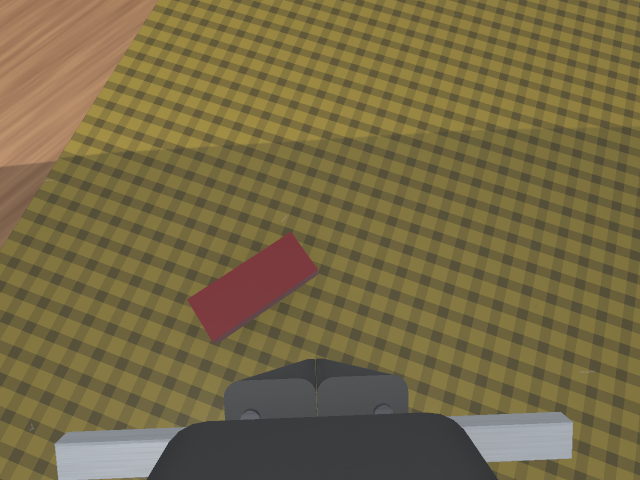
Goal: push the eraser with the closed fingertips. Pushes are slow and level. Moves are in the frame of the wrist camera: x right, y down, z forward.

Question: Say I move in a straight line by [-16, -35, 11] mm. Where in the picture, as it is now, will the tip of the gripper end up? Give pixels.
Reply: [278, 273]

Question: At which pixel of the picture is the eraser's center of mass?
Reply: [255, 286]

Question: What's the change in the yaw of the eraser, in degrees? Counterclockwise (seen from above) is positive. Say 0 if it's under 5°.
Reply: 27
